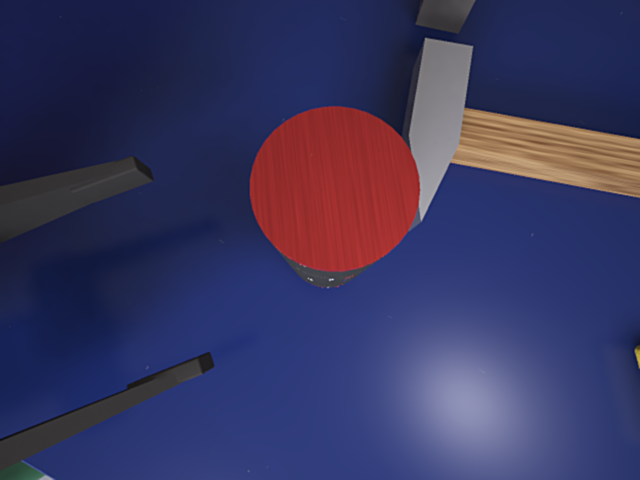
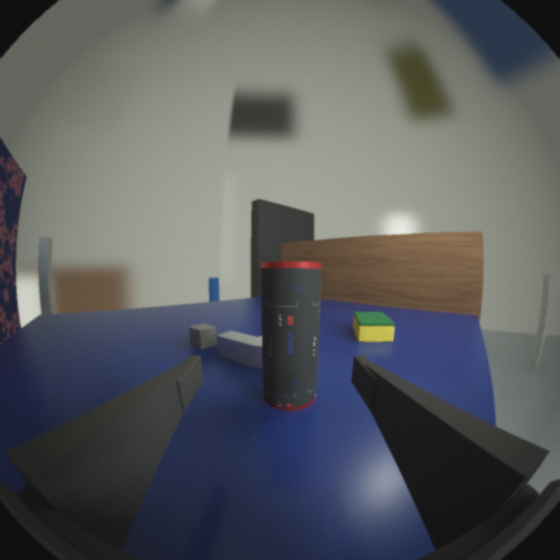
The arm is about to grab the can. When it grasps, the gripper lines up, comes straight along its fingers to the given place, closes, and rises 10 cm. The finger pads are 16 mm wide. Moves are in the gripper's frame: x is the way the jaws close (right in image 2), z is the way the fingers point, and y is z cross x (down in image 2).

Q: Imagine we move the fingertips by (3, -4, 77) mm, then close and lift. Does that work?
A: Yes
